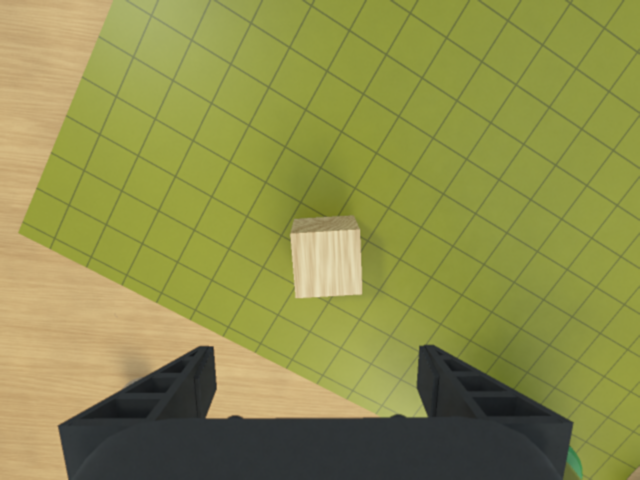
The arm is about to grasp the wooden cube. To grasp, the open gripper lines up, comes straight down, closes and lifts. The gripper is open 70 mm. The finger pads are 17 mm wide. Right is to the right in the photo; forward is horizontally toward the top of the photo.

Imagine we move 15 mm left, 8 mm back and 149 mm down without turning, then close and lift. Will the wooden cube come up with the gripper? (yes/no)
no

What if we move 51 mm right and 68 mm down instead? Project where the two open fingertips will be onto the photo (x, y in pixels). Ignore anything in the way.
(347, 291) and (485, 291)
